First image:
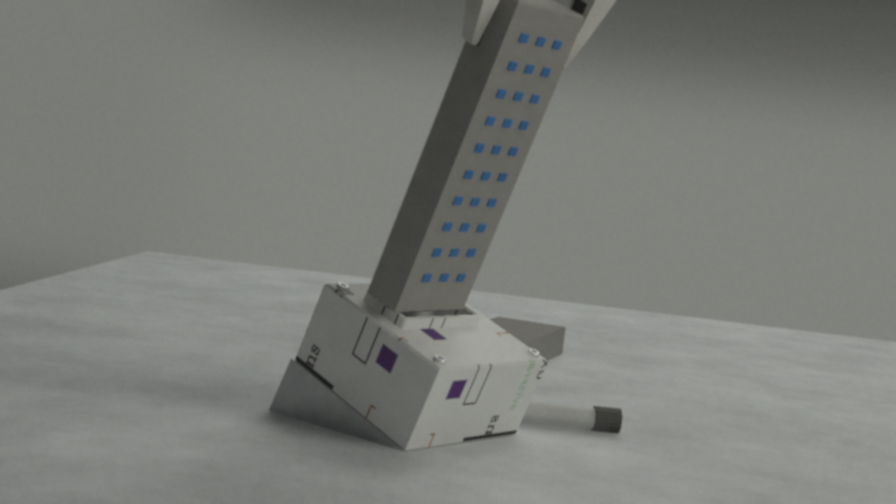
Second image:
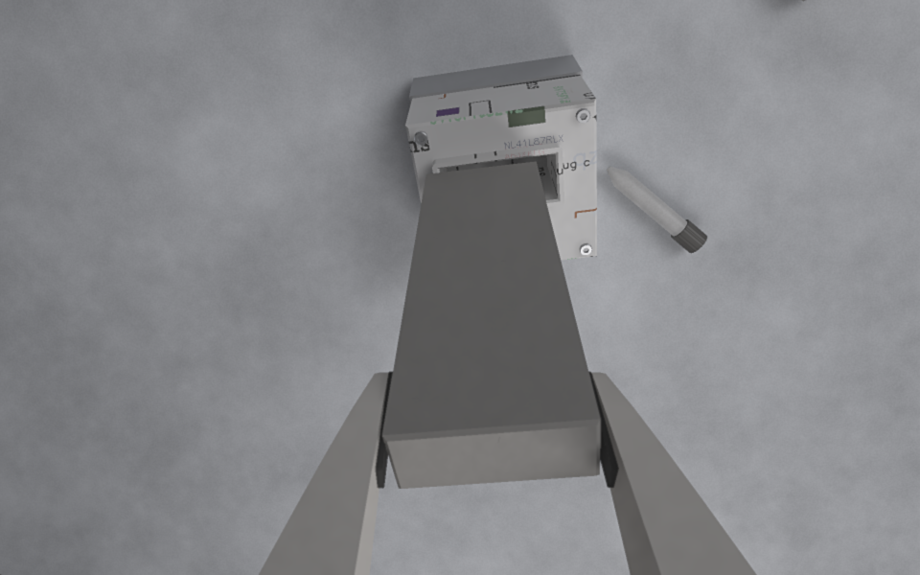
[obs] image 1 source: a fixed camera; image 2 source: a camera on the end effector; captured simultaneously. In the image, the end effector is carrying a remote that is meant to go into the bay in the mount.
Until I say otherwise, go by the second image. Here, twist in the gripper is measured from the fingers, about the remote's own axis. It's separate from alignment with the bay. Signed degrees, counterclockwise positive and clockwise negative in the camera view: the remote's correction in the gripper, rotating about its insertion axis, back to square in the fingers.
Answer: -7.8°
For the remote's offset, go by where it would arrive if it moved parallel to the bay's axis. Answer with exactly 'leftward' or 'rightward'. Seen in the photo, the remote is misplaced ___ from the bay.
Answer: leftward
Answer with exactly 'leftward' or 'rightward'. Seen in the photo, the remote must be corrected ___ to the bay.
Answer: rightward
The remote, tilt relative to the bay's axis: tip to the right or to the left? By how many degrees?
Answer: 0.7° right
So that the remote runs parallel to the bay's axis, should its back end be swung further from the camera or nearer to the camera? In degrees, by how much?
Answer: 0.1° further
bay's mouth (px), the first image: (425, 303)
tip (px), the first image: (415, 302)
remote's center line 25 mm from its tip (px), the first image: (436, 251)
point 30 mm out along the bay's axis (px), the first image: (451, 242)
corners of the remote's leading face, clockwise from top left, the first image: (369, 294), (435, 292), (459, 310), (393, 312)
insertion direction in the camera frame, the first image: [-0.37, 0.88, 0.29]
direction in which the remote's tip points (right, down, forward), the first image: [-0.36, 0.89, 0.29]
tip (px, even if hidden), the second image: (483, 187)
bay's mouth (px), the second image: (499, 185)
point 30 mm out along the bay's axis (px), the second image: (503, 218)
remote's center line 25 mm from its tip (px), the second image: (484, 214)
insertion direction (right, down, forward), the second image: [0.00, -0.56, 0.83]
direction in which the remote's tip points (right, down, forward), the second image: [0.02, -0.56, 0.83]
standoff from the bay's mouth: 0.4 mm
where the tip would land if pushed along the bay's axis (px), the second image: (483, 186)
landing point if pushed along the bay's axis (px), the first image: (415, 303)
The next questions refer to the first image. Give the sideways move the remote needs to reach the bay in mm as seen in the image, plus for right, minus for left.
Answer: +4.3 mm
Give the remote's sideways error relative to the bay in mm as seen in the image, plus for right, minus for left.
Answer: -4.3 mm
